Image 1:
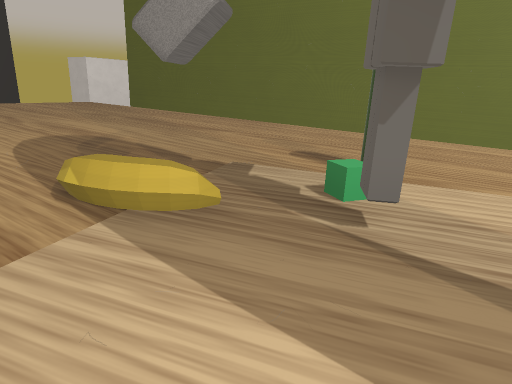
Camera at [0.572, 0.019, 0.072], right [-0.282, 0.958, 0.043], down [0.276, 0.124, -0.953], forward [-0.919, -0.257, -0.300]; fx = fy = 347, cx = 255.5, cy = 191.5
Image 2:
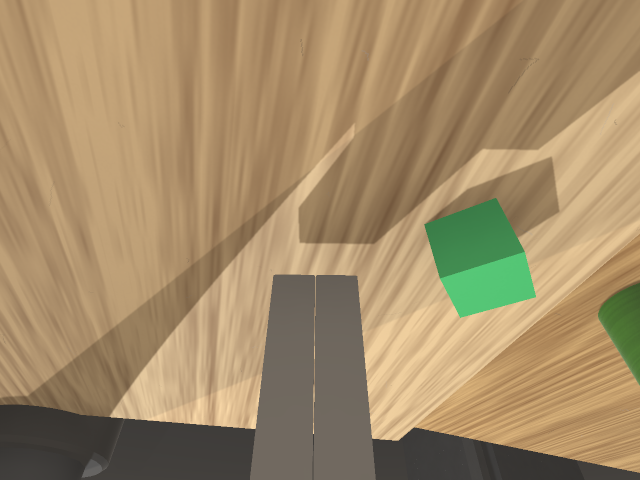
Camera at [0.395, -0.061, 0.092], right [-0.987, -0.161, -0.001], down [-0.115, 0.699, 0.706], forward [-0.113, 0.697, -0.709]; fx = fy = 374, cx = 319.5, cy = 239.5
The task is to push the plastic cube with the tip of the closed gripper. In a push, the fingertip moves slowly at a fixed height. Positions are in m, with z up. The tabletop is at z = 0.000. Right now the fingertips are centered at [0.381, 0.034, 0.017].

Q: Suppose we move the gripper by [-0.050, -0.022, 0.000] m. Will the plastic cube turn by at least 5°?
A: Yes.

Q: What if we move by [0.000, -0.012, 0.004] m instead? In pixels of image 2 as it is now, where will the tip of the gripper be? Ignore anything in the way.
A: [321, 273]

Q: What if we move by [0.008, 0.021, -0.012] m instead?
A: [286, 294]
